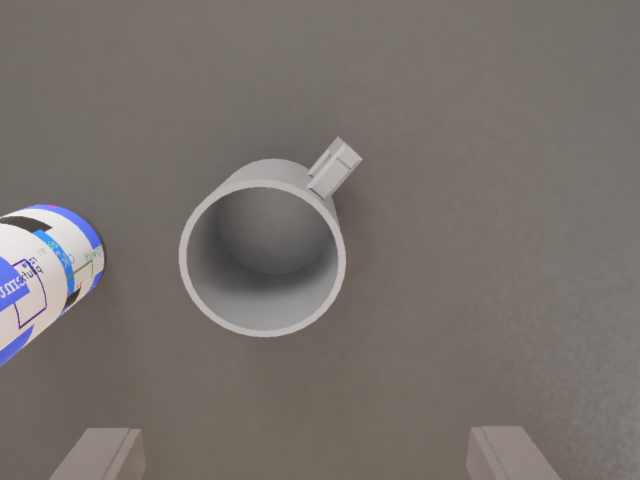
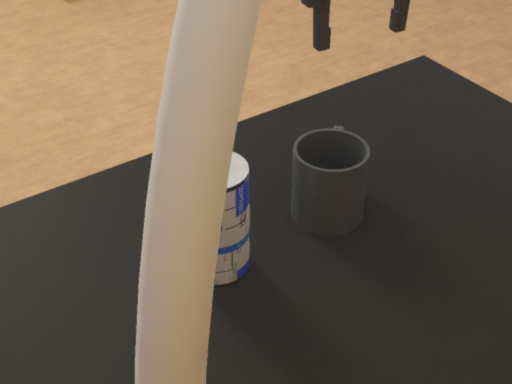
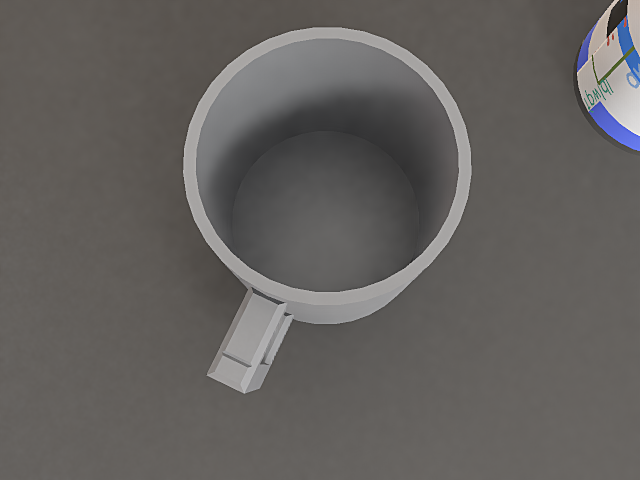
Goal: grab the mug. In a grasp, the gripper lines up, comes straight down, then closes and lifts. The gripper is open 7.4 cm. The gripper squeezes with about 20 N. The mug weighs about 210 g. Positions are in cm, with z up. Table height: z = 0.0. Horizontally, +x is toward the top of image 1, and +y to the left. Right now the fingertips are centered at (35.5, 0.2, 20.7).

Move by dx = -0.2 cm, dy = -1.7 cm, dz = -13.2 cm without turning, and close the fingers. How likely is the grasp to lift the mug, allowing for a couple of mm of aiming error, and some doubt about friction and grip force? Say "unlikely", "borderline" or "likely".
likely

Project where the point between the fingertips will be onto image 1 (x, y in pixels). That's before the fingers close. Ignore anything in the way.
(342, 263)

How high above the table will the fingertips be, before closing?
7.5 cm
